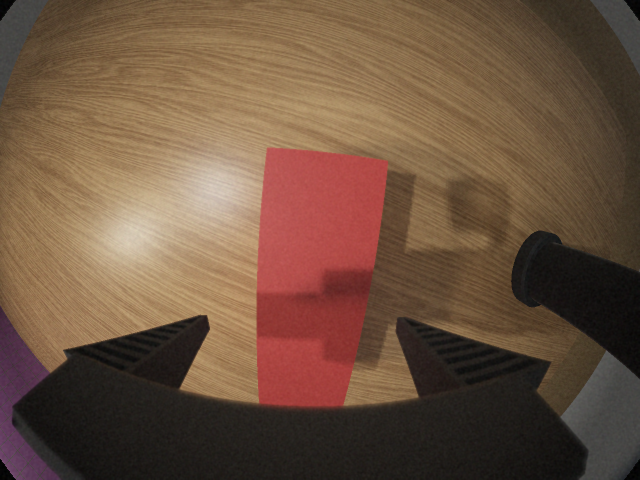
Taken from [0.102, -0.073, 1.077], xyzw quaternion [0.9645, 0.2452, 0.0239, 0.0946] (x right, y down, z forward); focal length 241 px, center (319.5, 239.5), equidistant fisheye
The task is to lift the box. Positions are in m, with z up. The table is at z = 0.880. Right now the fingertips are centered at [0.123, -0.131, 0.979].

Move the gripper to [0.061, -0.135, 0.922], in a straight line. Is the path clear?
No
